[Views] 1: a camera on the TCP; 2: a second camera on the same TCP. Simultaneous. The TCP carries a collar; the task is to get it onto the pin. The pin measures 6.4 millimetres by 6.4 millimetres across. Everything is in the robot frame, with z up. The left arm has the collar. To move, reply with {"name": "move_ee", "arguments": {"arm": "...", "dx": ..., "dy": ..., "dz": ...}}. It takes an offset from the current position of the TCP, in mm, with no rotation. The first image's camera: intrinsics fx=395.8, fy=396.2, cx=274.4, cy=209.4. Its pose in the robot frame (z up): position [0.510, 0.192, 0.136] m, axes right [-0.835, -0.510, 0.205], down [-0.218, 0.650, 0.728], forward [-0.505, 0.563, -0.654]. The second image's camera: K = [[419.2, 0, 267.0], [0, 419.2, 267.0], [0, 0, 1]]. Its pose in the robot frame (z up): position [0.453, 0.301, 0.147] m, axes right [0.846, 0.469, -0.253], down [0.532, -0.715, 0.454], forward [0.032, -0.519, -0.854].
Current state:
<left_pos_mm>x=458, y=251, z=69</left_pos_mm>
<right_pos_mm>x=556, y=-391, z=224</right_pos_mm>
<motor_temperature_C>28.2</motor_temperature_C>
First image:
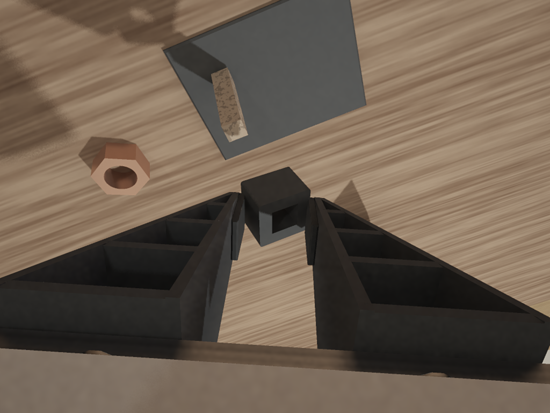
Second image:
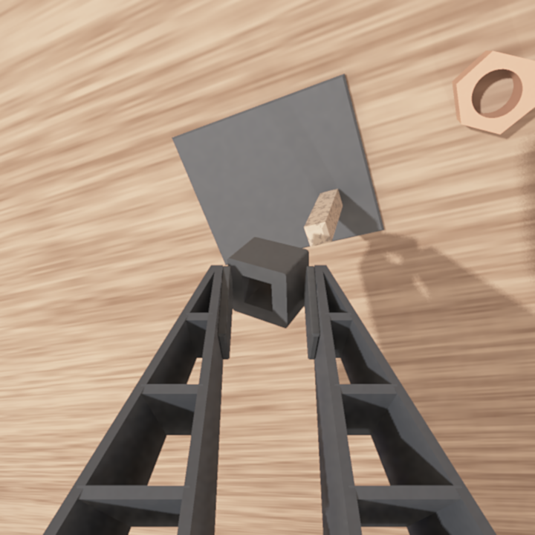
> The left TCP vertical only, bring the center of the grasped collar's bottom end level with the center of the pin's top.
{"name": "move_ee", "arguments": {"arm": "left", "dx": 0, "dy": 0, "dz": -25}}
